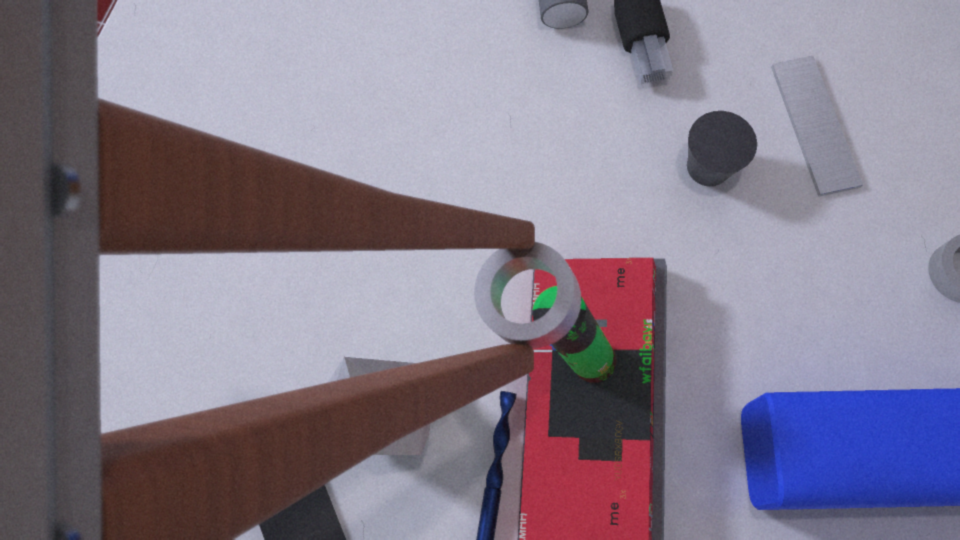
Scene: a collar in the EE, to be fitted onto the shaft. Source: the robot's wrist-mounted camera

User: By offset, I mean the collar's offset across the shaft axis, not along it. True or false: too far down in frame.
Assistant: True
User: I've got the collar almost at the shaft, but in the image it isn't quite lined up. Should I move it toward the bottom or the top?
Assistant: top
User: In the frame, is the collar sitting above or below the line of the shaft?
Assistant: Below
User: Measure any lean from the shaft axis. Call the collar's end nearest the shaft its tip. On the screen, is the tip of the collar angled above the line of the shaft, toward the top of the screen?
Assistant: Yes
